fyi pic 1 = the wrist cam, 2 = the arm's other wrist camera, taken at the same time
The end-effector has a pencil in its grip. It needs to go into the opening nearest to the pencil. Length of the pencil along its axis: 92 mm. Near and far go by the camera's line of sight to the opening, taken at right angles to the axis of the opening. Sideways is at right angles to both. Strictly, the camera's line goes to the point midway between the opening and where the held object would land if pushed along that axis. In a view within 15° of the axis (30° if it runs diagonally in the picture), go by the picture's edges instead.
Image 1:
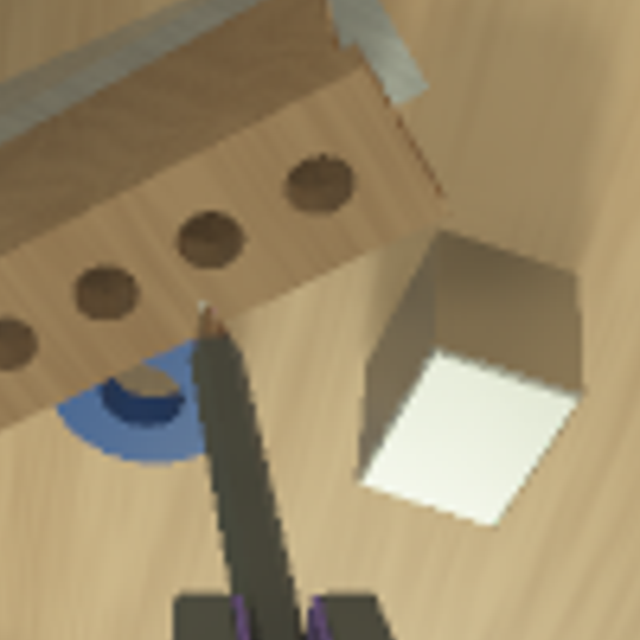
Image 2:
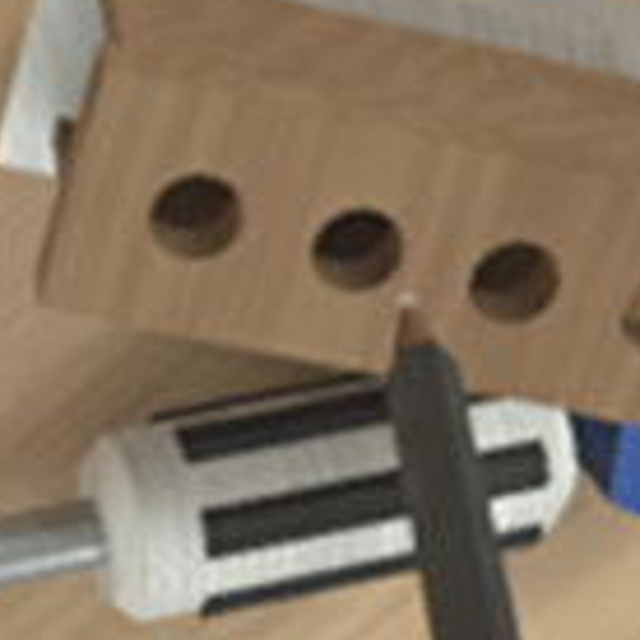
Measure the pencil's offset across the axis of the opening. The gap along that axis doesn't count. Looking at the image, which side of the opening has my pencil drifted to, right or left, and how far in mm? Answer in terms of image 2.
Right, 2.7 mm
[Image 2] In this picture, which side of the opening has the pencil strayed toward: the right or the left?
It has strayed toward the right.
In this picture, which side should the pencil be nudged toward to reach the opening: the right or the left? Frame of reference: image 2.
It should be nudged toward the left.
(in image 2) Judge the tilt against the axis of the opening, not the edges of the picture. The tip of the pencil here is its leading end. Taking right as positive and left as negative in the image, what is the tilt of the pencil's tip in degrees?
5°
